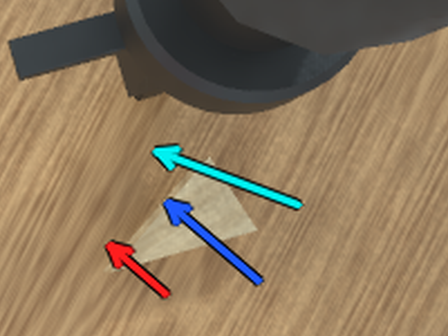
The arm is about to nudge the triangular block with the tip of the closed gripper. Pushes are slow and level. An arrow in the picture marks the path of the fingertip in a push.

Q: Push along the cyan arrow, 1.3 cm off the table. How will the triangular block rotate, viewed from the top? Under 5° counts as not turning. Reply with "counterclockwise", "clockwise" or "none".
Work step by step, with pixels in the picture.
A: The push goes from [298, 204] to [157, 151].
In the picture, it goes mostly left.
The center of mass is at [185, 220].
The push's line passes above the center of mass.
Pushing left, above the center of mass, turns it counterclockwise.
Answer: counterclockwise
